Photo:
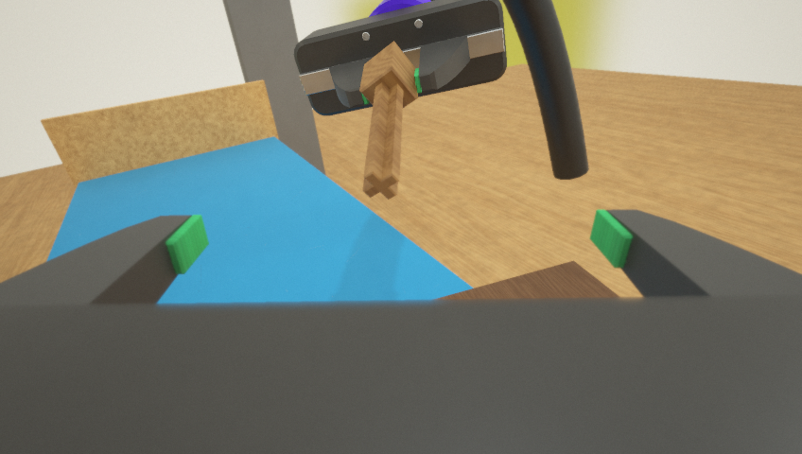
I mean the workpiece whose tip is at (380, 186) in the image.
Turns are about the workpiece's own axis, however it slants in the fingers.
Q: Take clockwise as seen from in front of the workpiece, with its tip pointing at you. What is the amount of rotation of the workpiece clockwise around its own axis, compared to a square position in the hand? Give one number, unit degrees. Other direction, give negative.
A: -25

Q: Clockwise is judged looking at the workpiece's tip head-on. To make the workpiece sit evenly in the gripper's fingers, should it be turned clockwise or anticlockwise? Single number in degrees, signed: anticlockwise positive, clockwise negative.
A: -25

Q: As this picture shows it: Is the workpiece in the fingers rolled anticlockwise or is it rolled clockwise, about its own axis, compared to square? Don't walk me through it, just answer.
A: Anticlockwise

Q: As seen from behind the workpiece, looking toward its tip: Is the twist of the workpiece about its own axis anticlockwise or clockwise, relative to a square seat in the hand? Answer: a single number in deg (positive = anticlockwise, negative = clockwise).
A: -25
